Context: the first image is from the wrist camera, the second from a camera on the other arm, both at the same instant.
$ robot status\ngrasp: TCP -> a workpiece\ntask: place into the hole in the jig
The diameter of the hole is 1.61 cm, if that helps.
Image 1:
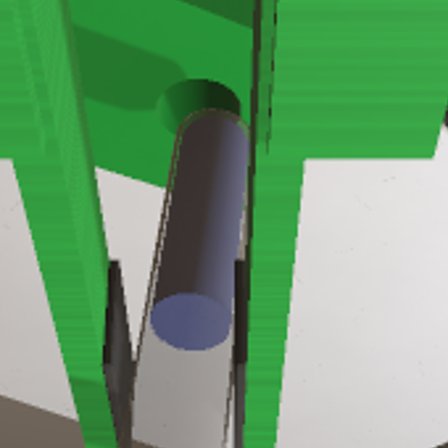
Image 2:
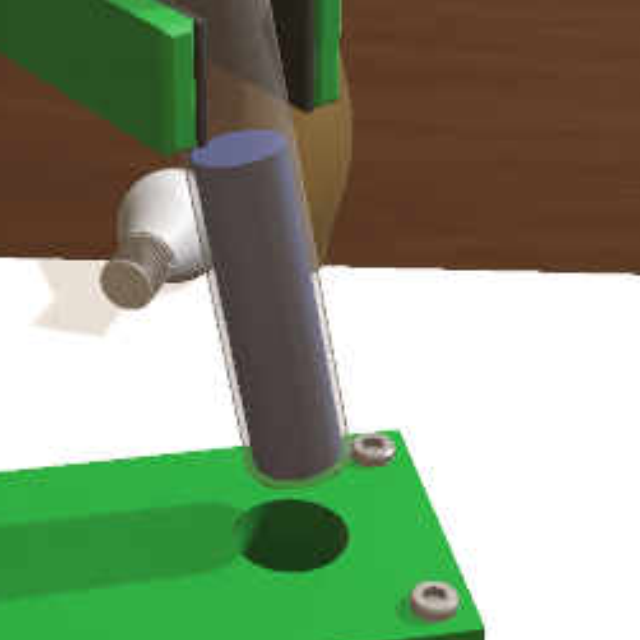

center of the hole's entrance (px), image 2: (290, 534)
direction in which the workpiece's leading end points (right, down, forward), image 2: [0.17, 0.90, 0.40]
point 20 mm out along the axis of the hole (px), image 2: (293, 415)
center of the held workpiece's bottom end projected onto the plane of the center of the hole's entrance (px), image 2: (299, 518)
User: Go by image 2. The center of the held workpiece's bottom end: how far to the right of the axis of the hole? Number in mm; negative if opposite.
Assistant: +1.1
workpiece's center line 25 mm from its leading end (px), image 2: (268, 301)
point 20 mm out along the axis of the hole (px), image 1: (197, 193)
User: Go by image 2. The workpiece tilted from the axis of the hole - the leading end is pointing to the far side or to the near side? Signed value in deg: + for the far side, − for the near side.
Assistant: -7
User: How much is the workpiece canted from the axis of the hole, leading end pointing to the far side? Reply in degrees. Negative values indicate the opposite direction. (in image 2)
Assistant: -7
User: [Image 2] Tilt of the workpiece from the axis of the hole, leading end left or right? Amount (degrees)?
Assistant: 11° right
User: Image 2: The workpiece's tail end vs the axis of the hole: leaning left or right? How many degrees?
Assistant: 11° left
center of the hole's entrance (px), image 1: (198, 110)
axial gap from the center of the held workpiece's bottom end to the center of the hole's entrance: 9.3 mm
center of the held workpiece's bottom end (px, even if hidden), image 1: (215, 139)
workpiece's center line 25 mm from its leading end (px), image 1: (203, 229)
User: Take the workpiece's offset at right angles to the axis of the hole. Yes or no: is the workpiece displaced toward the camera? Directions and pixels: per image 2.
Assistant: No
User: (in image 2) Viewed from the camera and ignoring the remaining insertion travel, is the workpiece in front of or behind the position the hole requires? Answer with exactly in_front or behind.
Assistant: behind
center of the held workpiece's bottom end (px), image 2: (300, 464)
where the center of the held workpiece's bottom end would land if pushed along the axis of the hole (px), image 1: (215, 102)
